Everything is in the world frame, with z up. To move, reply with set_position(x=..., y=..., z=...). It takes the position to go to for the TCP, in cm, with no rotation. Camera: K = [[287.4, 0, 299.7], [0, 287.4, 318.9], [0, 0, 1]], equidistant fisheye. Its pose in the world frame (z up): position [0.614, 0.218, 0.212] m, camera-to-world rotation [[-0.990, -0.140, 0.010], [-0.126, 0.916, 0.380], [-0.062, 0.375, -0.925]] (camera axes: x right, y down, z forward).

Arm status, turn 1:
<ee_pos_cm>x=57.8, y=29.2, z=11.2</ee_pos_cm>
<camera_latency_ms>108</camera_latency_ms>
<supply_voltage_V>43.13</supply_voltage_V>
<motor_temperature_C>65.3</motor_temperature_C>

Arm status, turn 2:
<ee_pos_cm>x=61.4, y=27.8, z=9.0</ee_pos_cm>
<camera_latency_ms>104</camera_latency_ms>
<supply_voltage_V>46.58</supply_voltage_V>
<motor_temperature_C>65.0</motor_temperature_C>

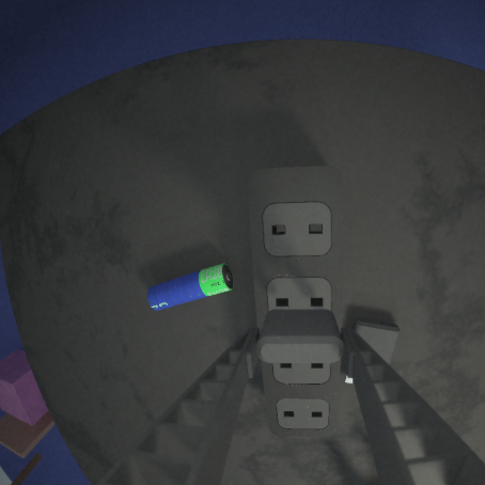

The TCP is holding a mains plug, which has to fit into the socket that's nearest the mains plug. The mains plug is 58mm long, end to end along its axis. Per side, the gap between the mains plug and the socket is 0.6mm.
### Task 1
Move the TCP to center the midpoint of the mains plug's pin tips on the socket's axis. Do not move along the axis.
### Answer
set_position(x=61.5, y=27.6, z=9.0)
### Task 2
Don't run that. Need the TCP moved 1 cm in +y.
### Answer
set_position(x=61.4, y=28.8, z=9.0)
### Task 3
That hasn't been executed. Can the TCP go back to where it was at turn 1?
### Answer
set_position(x=57.8, y=29.2, z=11.2)
